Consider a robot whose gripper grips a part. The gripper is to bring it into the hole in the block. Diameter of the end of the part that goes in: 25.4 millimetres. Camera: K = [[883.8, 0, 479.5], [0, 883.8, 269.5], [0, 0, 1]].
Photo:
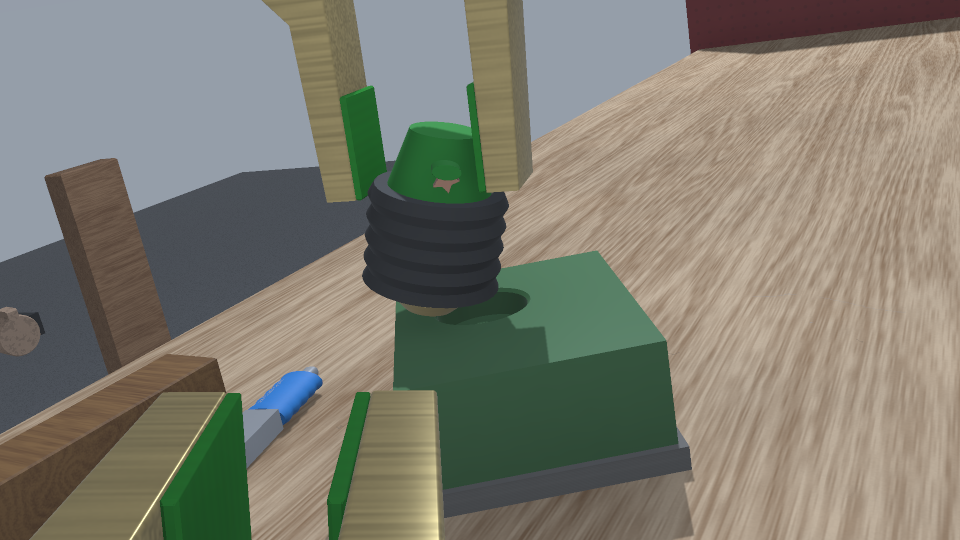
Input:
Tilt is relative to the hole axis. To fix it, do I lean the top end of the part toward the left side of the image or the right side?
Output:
Left side
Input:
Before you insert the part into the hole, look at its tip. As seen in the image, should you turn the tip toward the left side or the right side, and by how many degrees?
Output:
The right side, 16 degrees
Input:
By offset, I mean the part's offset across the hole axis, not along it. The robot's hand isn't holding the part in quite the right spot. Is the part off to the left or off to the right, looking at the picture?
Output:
It's off to the left.
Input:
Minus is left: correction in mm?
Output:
15.4 mm
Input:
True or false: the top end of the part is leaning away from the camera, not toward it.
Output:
False
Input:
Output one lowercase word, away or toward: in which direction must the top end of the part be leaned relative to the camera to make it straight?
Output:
away
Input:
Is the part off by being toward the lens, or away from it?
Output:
Away from the lens, 2.6 mm.
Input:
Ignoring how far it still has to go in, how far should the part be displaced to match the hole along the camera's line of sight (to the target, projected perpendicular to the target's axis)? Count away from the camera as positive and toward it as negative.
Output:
-2.6 mm
